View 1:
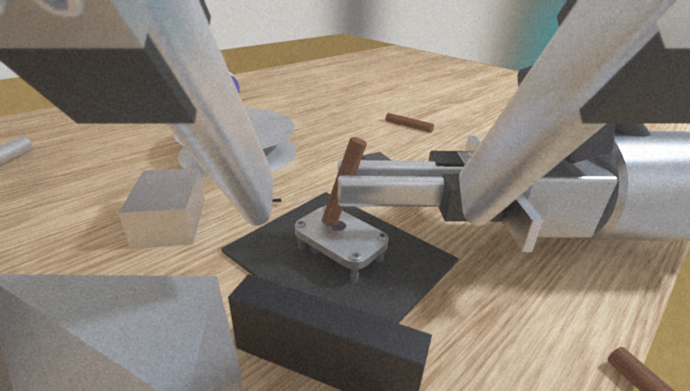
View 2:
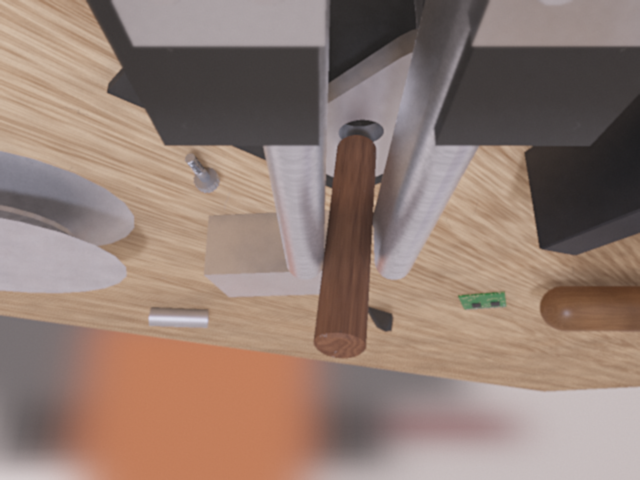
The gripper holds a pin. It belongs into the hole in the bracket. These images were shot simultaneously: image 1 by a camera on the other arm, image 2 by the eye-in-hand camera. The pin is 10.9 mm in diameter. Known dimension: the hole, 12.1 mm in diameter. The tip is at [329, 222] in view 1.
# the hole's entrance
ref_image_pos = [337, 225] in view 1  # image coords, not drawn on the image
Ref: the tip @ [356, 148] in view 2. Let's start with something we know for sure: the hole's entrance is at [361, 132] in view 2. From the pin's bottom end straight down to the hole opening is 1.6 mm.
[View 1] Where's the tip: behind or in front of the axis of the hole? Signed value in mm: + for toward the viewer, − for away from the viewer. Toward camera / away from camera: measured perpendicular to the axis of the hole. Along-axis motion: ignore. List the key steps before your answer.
View 1: tip at [329, 222], hole at [337, 225]
View 2: tip at [356, 148], hole at [361, 132]
Let g be the gap along the axis, d the offset away from view 1's camera, and s the offset to the right in view 1
s ≈ -5.6 mm
In view 1 it looks 1.6 mm out along the axis: 0.81 g + 0.59 d + 0.01 s = 1.6
In view 2 it looks -1.3 mm across the axis (right is positive): -0.99 d + 0.12 s = -1.3
Solving: g = 1.6 mm, d = 0.6 mm
Final answer: -0.6
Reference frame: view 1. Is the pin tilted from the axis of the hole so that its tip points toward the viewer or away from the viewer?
Toward
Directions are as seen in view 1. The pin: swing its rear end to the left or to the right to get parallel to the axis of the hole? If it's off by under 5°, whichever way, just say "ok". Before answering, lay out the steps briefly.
Tip at [329, 222]
50 mm back along its center line: [353, 154]
If it were straight, that would be at [330, 154]
The difference has a component of 23.6 px to the right
At about 1.66 px/mm, that's 23.6 / 1.66 = 14.2 mm
Its rear end leans asin(14.2 / 50) = 16° that way, so its tip points to the left
Final answer: Left
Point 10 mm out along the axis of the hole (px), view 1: [337, 213]
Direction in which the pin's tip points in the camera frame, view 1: [-0.32, 0.86, 0.40]
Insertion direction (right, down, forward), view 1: [-0.04, 0.85, 0.52]
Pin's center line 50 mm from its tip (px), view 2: [342, 307]
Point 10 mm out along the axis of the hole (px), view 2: [362, 166]
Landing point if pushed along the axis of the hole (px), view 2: [356, 143]
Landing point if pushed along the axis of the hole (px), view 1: [328, 224]
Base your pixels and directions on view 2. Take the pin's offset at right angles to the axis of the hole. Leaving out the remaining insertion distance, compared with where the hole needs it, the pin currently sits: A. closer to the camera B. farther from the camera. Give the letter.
B
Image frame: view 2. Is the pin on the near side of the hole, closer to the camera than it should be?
No
